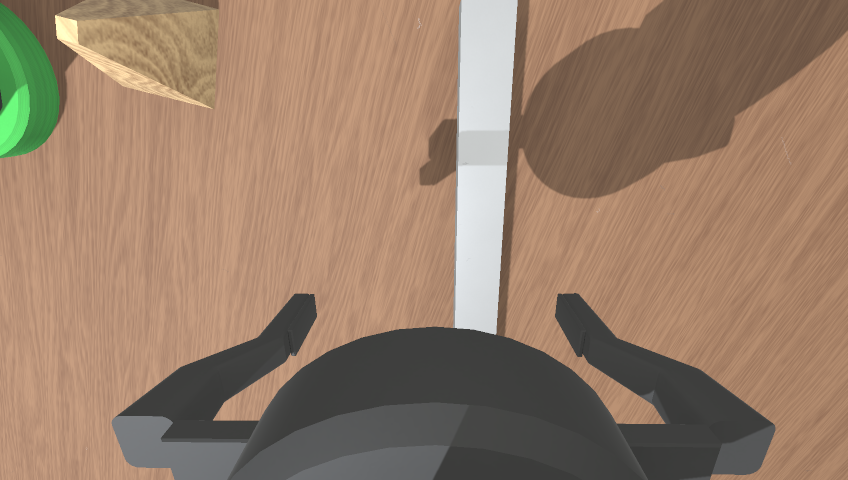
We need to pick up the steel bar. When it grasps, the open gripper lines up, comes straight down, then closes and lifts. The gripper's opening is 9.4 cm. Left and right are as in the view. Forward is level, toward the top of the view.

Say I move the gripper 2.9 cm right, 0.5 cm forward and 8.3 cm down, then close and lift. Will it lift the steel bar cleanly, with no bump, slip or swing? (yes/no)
yes
